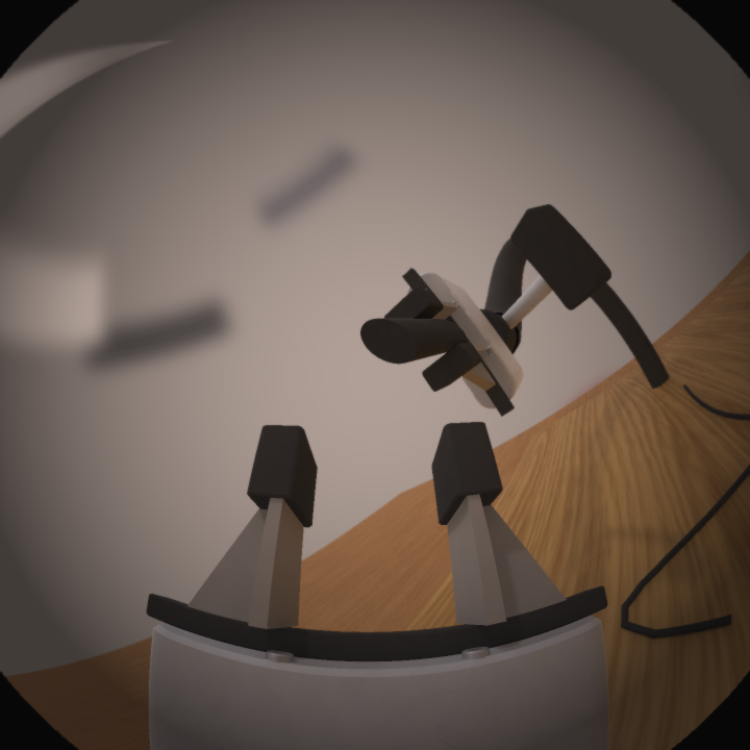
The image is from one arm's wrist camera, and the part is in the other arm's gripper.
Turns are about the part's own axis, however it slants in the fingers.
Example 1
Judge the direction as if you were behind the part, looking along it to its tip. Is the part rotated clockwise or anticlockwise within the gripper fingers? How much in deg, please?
clockwise, 31°
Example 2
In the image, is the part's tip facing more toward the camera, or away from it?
toward
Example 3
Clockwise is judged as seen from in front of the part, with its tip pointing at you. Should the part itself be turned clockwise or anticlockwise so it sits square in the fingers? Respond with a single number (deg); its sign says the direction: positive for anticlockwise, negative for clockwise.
-31
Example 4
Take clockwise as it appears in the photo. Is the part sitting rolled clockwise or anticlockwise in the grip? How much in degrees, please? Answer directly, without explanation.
anticlockwise, 31°
